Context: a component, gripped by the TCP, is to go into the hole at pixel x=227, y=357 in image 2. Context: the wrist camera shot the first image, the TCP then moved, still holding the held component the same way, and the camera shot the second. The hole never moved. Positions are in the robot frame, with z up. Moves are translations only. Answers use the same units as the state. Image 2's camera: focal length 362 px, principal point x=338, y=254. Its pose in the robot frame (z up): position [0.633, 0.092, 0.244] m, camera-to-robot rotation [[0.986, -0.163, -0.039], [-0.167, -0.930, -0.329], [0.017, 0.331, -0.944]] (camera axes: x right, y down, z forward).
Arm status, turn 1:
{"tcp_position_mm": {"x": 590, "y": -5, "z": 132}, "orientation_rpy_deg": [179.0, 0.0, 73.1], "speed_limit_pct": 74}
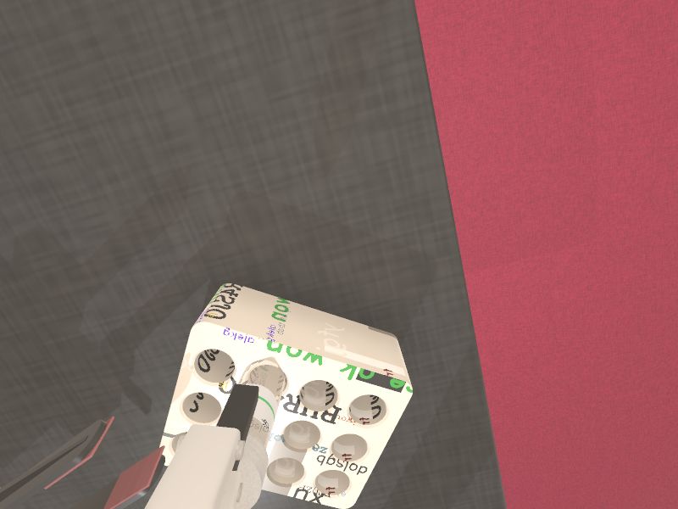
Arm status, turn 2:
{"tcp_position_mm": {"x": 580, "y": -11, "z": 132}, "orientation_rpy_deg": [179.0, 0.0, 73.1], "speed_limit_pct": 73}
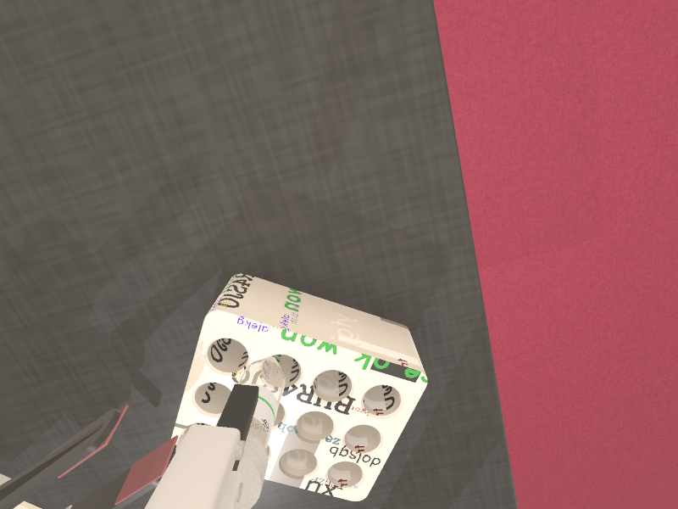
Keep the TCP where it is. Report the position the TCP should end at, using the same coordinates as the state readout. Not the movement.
{"x": 580, "y": -11, "z": 132}

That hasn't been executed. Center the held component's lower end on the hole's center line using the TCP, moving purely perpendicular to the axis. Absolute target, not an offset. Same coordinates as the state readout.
{"x": 548, "y": -16, "z": 132}
